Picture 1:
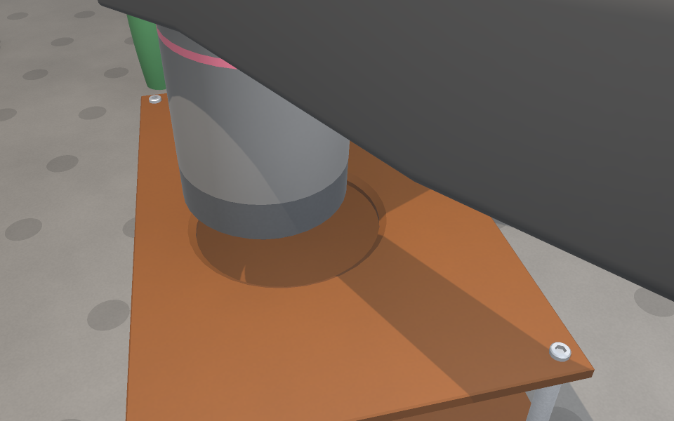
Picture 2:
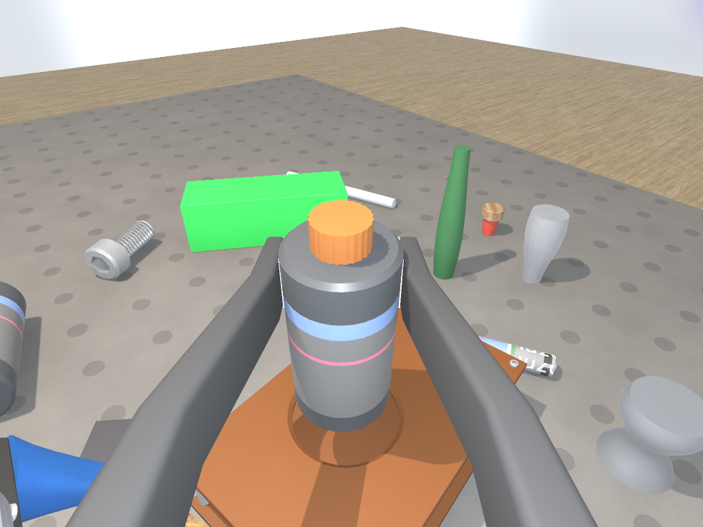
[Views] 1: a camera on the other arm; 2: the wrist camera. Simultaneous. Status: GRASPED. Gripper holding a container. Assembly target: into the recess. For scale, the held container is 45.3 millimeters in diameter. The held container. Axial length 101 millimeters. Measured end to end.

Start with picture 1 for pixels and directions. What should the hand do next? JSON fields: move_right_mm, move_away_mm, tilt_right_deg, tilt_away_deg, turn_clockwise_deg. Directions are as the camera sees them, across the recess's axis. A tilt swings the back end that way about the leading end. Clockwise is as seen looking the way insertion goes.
{"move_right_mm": 5.4, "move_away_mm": -2.9, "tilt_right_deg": -3, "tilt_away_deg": 3, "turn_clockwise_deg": 0}
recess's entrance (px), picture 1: (287, 216)
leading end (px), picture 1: (266, 189)
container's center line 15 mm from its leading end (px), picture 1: (264, 145)
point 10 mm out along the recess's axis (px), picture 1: (285, 188)
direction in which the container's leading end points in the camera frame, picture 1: [-0.04, 0.76, 0.65]
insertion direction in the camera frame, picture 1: [0.02, 0.78, 0.62]
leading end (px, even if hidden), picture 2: (342, 390)
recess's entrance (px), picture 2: (345, 411)
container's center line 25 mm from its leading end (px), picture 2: (341, 358)
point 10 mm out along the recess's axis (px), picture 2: (345, 398)
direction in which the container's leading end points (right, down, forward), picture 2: [-0.01, 0.78, 0.63]
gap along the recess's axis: 8 mm
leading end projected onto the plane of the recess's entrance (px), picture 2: (342, 401)
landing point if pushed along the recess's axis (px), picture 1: (268, 212)
